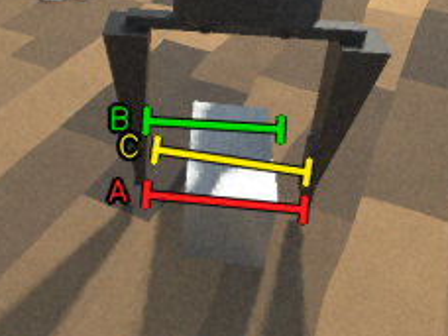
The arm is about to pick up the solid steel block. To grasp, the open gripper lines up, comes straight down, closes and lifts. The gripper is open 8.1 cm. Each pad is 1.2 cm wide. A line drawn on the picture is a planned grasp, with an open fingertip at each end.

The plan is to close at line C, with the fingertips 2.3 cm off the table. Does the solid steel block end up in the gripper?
Yes
